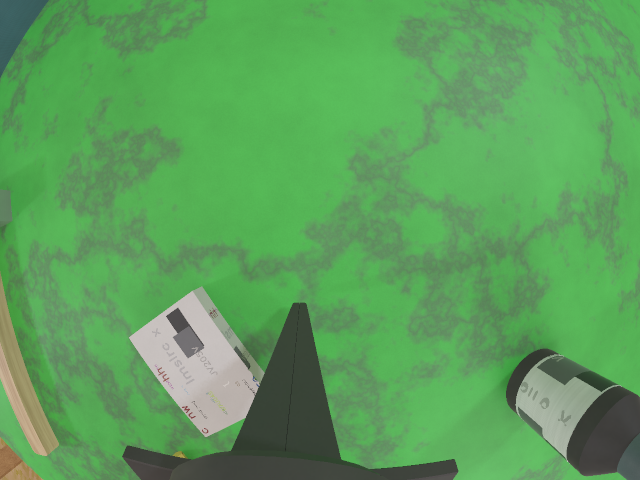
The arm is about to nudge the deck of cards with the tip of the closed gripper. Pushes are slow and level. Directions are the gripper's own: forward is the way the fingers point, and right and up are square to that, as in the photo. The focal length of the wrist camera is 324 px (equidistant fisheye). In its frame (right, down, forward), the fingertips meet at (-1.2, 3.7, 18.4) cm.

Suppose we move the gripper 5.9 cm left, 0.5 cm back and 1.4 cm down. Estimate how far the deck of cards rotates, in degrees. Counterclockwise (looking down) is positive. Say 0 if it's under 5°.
17

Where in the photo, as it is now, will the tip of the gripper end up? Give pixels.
(203, 324)

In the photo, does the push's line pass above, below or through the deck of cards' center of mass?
Above it

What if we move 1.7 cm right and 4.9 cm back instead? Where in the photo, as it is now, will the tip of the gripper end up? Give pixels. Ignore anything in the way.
(332, 366)
